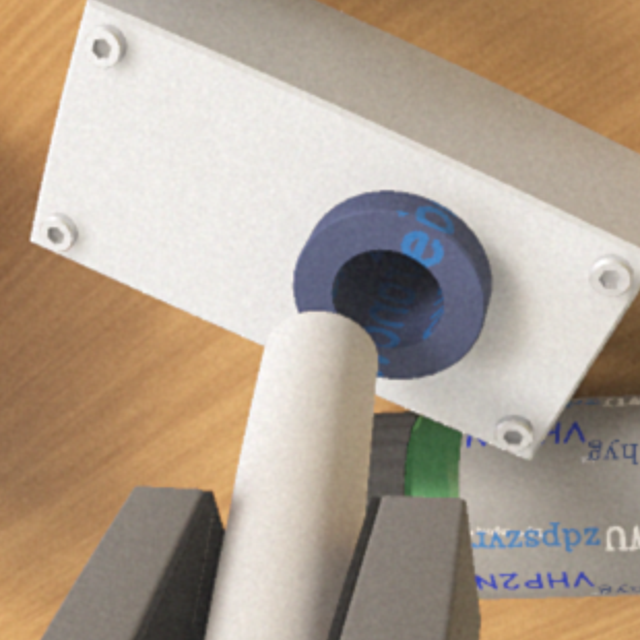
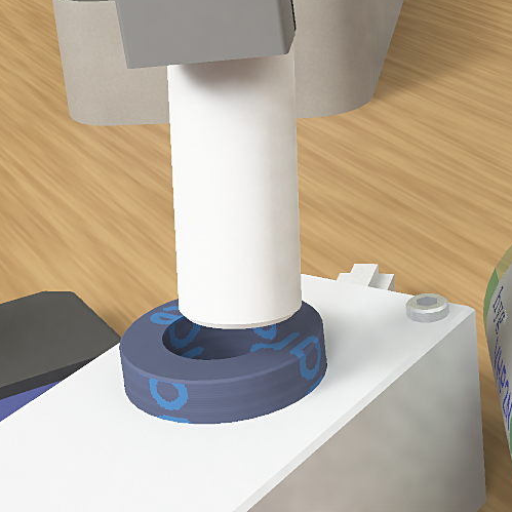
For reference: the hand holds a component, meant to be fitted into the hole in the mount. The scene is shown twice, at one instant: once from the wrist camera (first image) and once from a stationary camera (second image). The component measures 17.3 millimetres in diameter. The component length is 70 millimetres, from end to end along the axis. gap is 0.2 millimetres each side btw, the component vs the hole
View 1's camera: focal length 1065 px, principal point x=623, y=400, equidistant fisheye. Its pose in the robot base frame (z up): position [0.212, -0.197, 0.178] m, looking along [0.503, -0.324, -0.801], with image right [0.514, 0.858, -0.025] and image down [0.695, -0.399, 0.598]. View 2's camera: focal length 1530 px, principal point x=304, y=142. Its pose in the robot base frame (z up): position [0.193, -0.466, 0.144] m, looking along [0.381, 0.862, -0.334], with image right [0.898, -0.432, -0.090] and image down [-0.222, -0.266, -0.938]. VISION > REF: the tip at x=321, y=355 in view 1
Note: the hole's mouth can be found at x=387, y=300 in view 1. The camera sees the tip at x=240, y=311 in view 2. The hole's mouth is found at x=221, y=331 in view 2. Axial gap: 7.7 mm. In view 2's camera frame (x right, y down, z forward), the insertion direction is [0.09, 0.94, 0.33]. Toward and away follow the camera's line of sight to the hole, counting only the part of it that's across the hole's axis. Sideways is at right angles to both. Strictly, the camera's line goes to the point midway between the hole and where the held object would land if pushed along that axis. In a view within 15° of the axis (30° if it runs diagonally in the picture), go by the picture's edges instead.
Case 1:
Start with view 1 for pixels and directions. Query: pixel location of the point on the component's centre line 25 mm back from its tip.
x=304, y=468
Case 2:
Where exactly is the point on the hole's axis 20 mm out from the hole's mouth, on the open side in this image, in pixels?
x=357, y=376
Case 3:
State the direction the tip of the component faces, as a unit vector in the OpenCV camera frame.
[-0.12, -0.63, 0.77]
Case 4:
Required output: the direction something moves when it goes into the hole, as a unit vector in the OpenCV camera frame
[0.02, -0.60, 0.80]
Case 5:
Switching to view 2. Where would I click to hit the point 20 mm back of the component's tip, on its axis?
x=235, y=173
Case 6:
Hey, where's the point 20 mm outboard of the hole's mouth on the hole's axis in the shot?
x=205, y=207
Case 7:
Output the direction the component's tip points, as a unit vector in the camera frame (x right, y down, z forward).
[0.03, 0.98, 0.20]
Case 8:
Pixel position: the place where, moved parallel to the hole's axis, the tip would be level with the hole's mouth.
x=246, y=360
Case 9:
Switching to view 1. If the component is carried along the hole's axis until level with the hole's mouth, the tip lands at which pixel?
x=334, y=327
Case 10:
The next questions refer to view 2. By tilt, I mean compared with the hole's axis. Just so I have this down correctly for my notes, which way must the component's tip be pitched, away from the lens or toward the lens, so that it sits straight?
Away
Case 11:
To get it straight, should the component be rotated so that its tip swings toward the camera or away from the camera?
Away from the camera
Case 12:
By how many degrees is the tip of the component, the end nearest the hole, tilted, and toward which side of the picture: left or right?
4° to the left
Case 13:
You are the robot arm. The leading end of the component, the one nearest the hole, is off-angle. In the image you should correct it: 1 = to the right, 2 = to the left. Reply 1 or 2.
1
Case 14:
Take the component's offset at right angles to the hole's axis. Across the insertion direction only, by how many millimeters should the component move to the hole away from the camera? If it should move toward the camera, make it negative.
+10.0 mm
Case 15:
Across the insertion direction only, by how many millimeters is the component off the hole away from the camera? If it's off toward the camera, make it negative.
-10.0 mm
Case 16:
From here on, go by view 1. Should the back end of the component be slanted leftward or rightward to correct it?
It should be slanted leftward.
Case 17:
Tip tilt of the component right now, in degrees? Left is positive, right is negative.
+9°
